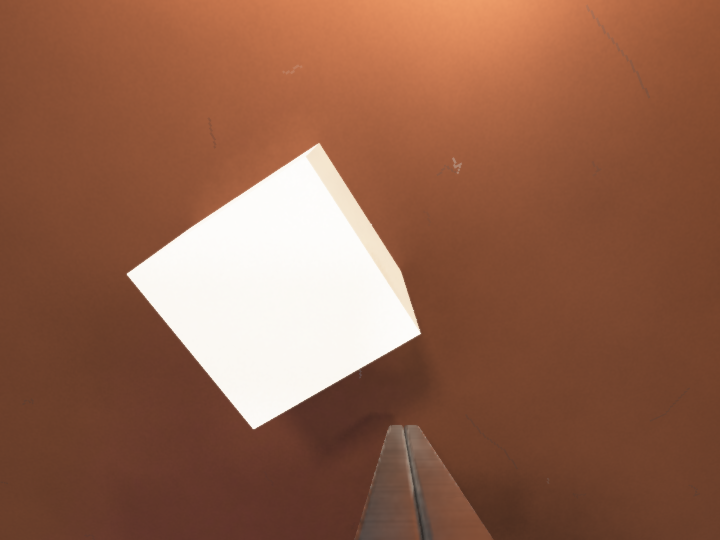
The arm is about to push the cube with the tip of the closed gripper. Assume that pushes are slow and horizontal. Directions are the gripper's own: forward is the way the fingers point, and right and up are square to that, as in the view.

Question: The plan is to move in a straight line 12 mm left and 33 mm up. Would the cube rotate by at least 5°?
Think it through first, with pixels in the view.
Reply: The push goes from (403, 431) to (351, 298).
In the view, it goes mostly up.
The center of mass is at (289, 272). Projected to the push's height, it's at (290, 268).
The push's line passes right of the center of mass.
Pushing up, right of the center of mass, turns it counterclockwise.
Answer: Yes
